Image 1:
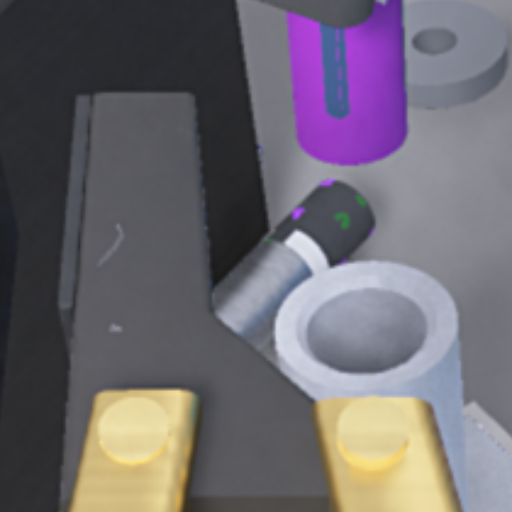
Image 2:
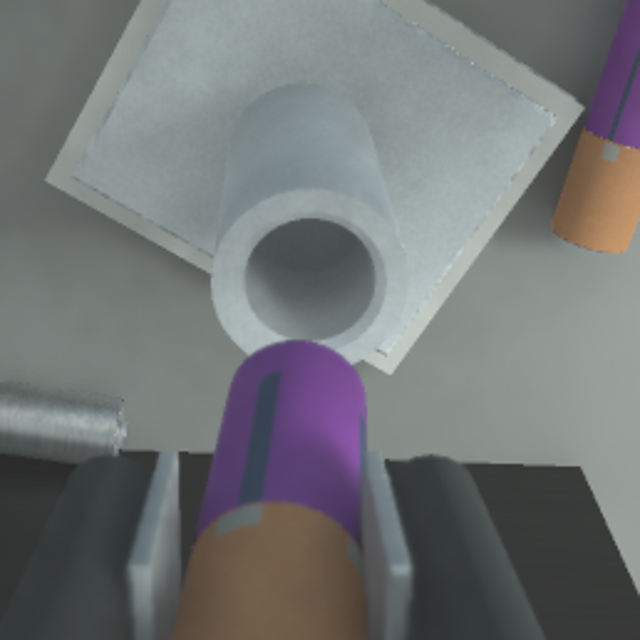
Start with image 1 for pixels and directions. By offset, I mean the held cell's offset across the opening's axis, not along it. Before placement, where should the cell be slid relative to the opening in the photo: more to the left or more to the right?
It should be slid more to the left.

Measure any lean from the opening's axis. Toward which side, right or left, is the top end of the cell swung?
right

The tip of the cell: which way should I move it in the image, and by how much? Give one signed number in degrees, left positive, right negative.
-2°

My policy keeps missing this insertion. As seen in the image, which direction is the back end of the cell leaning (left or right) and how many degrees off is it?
Right, 2 degrees

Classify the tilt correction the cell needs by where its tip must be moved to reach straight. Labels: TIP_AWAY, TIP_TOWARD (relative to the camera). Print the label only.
TIP_AWAY

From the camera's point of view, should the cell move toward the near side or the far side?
Toward the near side.

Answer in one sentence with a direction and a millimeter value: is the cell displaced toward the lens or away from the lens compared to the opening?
It is displaced 2 mm away from the lens.

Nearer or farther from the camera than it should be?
farther
